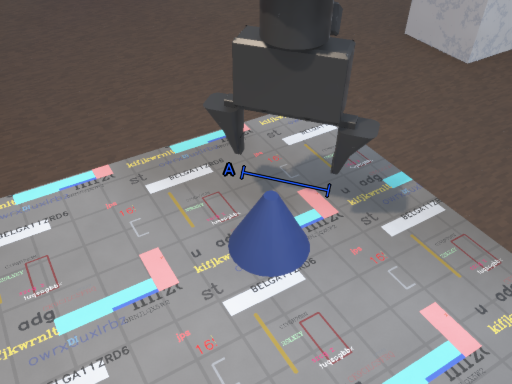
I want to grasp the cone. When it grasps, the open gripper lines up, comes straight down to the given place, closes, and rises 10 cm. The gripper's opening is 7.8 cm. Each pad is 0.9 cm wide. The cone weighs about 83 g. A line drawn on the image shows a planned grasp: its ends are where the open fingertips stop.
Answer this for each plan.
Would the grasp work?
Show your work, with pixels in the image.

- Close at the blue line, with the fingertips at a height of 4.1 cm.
Open fingertips: [242, 172] and [328, 190]
Way in: clear.
Between the pads: nothing. They close 2.2 cm to the side of it.
Answer: No.
